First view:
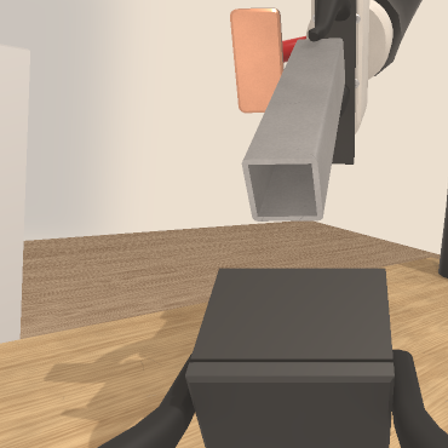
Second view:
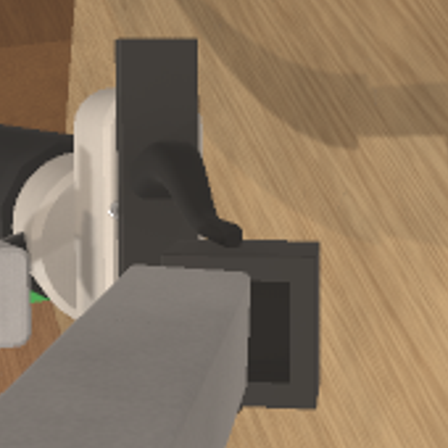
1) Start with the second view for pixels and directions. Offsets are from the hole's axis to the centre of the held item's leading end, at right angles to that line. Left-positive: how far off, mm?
3.9 mm
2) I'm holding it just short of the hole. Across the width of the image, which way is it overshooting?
To the left.
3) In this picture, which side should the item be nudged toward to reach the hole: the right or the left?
It should be nudged toward the right.
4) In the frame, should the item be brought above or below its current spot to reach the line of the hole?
Below
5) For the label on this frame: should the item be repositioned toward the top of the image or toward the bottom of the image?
Bottom
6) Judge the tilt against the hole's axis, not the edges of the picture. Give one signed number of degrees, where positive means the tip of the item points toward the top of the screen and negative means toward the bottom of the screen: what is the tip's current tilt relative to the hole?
3
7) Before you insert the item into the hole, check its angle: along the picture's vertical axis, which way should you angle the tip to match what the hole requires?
Down
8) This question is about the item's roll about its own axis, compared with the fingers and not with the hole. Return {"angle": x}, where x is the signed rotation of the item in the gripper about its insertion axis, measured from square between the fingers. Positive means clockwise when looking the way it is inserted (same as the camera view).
{"angle": 3}
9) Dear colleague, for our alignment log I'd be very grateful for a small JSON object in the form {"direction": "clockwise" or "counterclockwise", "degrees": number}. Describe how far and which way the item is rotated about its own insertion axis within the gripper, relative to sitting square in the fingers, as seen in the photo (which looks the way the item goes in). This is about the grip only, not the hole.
{"direction": "clockwise", "degrees": 3}
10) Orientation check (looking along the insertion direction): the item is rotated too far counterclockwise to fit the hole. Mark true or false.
False
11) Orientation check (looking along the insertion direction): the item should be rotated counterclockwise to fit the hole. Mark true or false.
True
